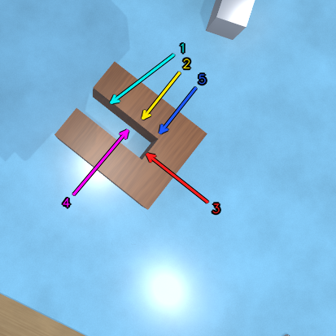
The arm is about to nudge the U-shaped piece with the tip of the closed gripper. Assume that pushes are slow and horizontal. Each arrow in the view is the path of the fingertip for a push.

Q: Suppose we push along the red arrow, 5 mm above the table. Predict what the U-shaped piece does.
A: It slides along with almost no turn.

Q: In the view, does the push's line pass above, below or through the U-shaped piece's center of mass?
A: Through it

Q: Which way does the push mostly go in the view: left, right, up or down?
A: left

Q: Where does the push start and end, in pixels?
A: From (207, 201) to (147, 154)
